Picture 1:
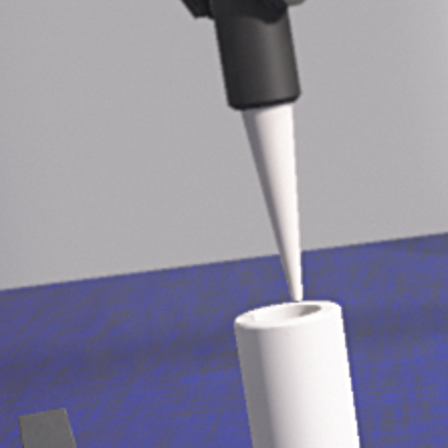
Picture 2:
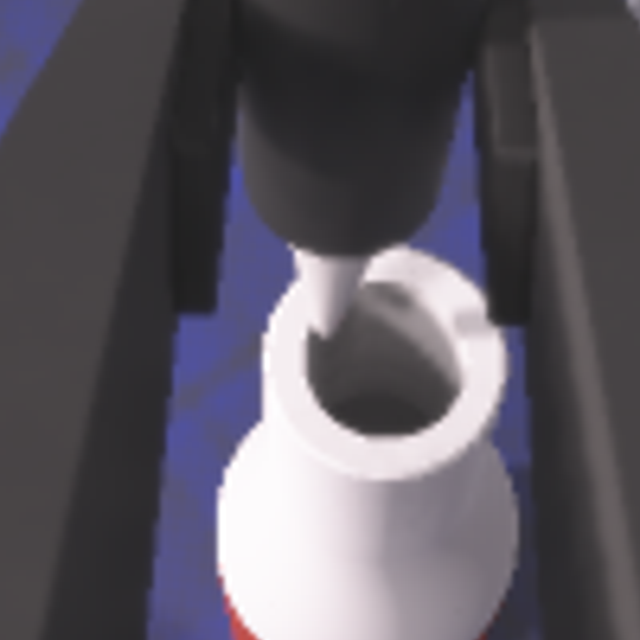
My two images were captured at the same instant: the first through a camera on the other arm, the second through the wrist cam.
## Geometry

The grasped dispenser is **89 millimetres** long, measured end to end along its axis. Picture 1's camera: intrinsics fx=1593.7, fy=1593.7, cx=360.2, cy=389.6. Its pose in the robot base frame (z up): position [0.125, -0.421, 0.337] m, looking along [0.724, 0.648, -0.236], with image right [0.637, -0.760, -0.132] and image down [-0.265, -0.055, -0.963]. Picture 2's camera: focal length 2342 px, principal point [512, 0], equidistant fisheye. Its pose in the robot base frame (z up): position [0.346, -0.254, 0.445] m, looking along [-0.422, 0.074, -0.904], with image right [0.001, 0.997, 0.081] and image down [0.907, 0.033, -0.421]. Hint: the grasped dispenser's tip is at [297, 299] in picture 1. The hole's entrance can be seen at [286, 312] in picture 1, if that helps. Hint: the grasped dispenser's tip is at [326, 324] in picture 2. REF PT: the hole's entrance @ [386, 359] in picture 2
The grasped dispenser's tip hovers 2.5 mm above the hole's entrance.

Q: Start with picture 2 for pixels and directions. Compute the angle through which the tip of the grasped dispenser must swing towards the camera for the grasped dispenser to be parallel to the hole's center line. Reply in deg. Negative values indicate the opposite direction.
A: 0
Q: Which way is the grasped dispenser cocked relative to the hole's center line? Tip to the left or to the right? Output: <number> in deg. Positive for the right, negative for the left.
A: -1
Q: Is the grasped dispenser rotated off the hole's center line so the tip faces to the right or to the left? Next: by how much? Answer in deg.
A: Left, 1°
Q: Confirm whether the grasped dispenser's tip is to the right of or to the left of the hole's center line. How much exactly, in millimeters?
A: Left, 4.2 mm
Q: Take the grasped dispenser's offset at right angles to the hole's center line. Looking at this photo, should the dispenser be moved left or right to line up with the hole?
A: It should be moved right.
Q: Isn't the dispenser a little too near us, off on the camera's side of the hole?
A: No
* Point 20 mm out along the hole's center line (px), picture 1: [267, 185]
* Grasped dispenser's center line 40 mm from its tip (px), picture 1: [254, 35]
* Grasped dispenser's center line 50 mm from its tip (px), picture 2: [358, 18]
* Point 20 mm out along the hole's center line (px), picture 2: [396, 267]
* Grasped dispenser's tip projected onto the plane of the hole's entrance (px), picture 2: [325, 335]
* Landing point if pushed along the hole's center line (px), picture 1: [299, 315]
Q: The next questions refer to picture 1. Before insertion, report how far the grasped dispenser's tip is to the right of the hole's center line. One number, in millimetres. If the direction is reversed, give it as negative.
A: 1.9
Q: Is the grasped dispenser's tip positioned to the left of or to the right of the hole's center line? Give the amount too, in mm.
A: Right, 1.9 mm
